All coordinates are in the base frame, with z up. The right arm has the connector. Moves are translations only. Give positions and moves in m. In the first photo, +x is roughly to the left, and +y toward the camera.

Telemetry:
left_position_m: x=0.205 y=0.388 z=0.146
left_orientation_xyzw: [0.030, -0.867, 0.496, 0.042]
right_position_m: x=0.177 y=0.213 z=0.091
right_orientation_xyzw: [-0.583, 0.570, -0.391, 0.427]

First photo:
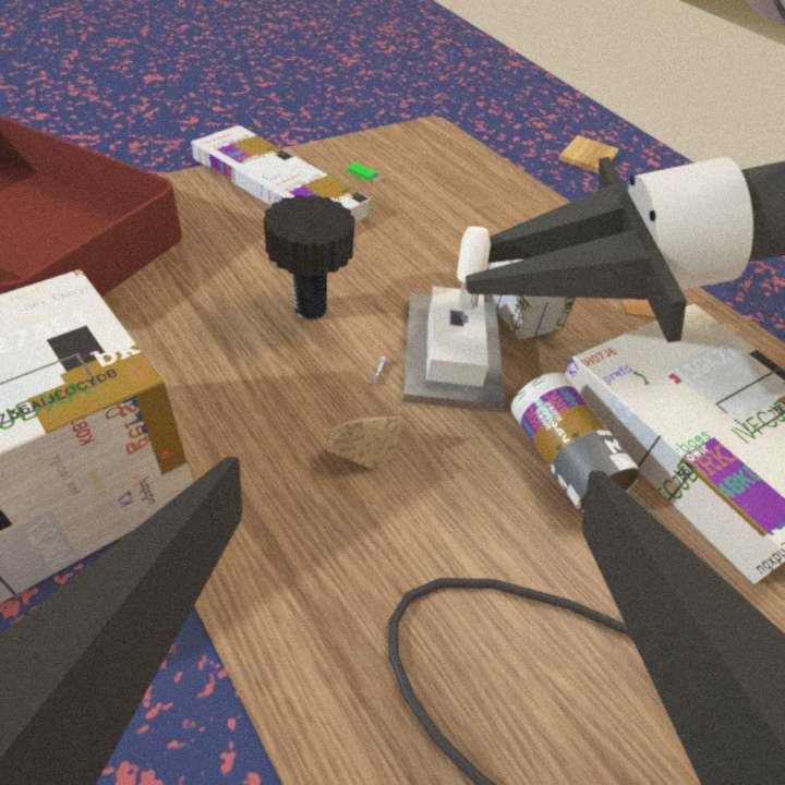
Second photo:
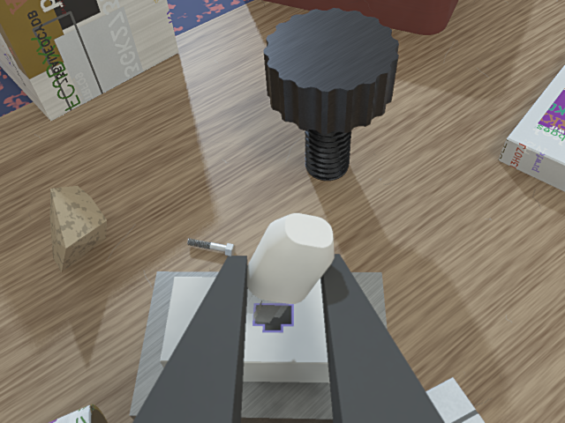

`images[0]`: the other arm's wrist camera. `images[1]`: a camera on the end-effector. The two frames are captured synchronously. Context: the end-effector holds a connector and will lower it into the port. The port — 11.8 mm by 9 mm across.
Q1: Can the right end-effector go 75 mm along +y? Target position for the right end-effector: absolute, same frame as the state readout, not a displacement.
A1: x=0.177 y=0.288 z=0.091
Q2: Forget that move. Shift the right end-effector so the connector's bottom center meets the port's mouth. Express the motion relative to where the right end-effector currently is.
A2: x=0.003 y=-0.003 z=-0.012
